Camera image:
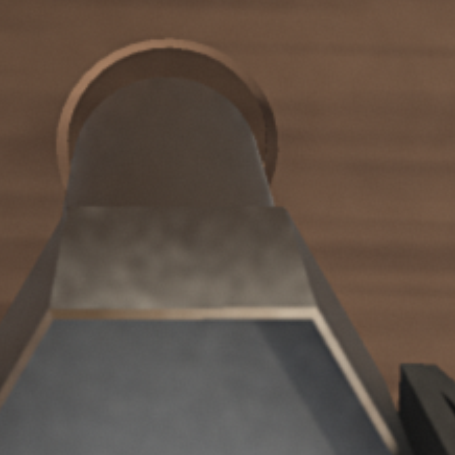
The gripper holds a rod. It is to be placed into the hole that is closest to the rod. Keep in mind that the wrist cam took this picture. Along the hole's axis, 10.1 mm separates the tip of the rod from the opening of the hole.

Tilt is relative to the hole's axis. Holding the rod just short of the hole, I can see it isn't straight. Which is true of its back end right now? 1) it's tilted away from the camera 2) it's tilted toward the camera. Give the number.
2
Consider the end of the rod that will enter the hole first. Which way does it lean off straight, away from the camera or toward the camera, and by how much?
Away from the camera, 2°
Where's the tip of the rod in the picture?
[165, 169]
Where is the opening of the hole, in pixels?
[167, 148]
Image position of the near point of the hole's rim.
[163, 49]
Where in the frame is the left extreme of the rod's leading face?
[72, 172]
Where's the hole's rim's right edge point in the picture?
[267, 144]
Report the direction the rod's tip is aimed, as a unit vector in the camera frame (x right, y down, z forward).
[0.00, -0.29, 0.96]
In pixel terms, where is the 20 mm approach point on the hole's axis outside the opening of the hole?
[169, 195]
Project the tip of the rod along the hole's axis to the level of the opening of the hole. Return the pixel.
[165, 146]
